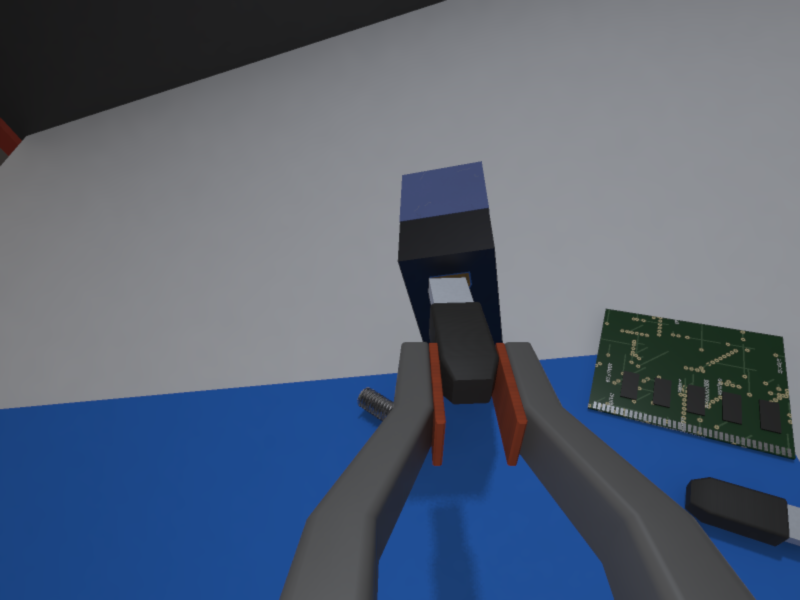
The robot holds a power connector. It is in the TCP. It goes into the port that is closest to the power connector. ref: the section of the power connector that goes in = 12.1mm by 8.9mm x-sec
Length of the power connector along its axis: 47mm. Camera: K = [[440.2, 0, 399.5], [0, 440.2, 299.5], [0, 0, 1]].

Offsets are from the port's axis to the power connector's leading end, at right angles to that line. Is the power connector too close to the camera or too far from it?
Too close

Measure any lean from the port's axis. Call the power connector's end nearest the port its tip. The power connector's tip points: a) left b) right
a

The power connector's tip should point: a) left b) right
b

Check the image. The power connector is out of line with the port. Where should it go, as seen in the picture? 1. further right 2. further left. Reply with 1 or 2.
1

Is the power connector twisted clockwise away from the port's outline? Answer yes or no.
Yes

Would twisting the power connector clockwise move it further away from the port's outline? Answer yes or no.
Yes

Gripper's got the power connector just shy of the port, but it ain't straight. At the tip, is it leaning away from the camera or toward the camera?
Away

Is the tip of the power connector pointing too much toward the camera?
No

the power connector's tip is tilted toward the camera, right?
no
